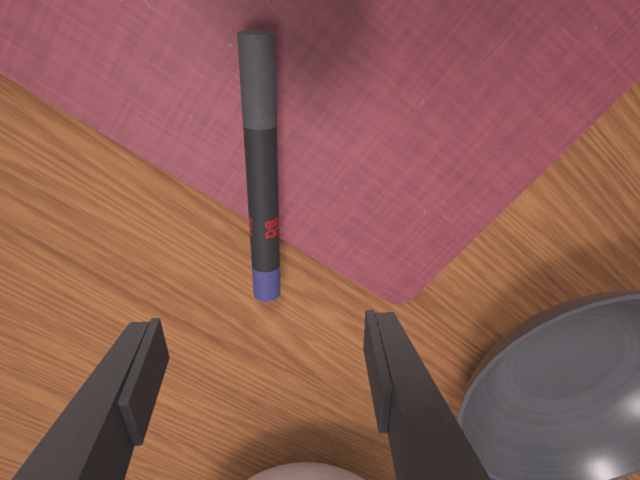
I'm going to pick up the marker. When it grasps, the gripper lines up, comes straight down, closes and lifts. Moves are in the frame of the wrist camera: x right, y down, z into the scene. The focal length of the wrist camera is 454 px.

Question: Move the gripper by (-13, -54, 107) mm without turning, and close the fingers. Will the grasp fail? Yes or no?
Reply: Yes

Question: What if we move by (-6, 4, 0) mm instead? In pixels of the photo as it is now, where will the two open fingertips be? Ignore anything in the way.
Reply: (141, 354) and (340, 346)

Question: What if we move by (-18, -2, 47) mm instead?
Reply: (160, 302) and (301, 297)
